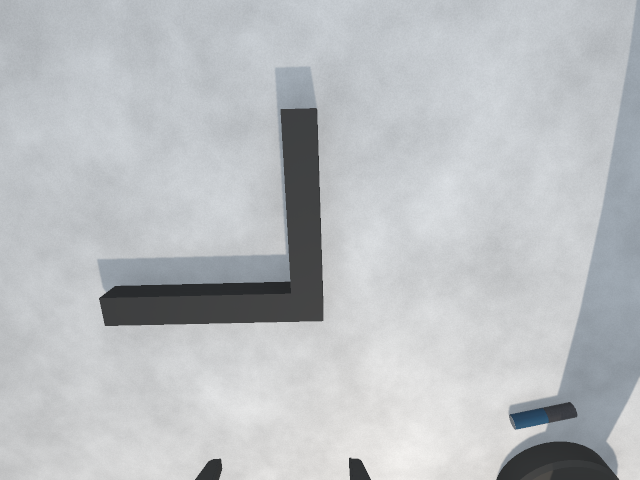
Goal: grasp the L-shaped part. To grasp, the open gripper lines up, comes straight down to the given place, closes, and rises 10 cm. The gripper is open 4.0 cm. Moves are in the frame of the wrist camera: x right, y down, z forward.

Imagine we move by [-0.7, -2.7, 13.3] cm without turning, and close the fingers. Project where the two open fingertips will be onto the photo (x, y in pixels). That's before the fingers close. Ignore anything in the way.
[262, 306] and [323, 305]

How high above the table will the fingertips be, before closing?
0.9 cm

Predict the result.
A finger hits the L-shaped part on the way in.
